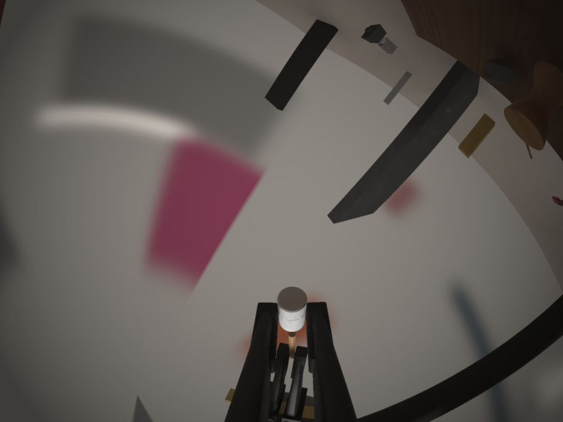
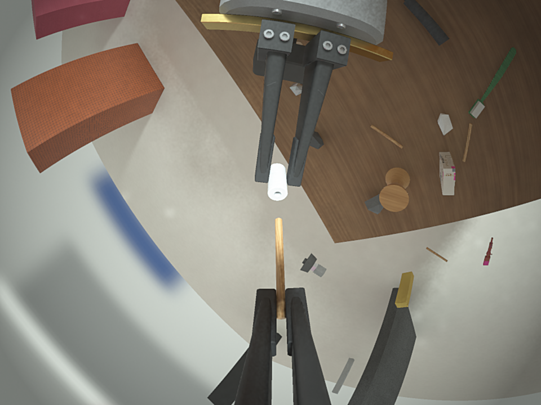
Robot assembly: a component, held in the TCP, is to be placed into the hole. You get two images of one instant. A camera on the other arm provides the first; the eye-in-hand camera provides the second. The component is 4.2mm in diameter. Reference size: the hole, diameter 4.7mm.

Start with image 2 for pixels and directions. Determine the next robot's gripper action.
It's lined up and straight, so slide it straight in.
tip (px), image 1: (292, 333)
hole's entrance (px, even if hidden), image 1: (292, 320)
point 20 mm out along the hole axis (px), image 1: (292, 333)
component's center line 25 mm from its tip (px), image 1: (292, 345)
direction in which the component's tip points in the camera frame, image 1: [-0.04, -0.77, -0.64]
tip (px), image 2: (278, 220)
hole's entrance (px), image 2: (277, 194)
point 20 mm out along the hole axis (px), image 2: (278, 219)
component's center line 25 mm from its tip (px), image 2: (279, 259)
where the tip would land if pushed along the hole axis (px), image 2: (277, 194)
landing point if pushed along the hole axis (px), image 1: (292, 320)
